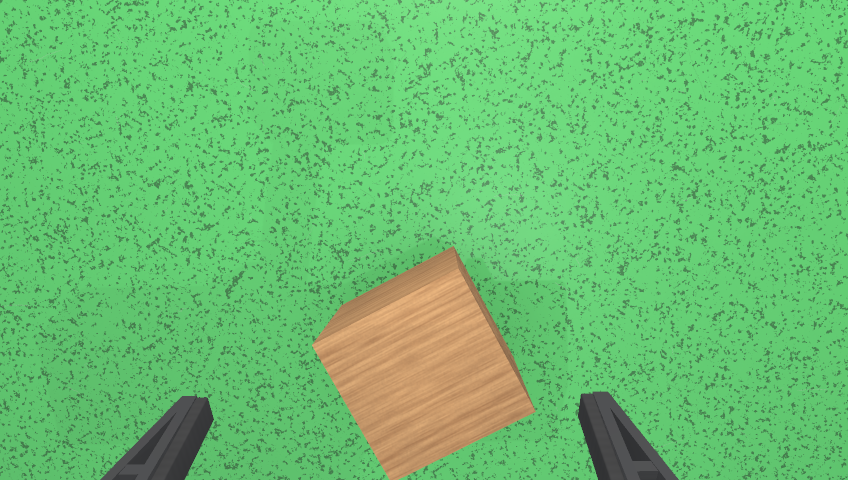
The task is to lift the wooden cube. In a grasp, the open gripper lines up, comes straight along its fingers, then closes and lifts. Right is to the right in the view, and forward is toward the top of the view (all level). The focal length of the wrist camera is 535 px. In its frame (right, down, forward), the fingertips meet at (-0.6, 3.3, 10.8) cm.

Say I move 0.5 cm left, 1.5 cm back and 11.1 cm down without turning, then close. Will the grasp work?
No.

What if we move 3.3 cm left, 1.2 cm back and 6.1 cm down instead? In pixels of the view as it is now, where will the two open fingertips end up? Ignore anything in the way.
(192, 358) and (423, 355)

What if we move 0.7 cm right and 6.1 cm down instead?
(314, 324) and (549, 320)

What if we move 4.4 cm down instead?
(277, 340) and (537, 337)

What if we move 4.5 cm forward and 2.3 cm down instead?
(243, 182) and (559, 175)

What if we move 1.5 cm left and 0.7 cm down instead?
(157, 392) and (500, 389)

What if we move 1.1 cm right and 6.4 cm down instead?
(329, 322) and (562, 318)

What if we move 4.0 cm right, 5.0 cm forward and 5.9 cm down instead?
(419, 165) and (670, 159)
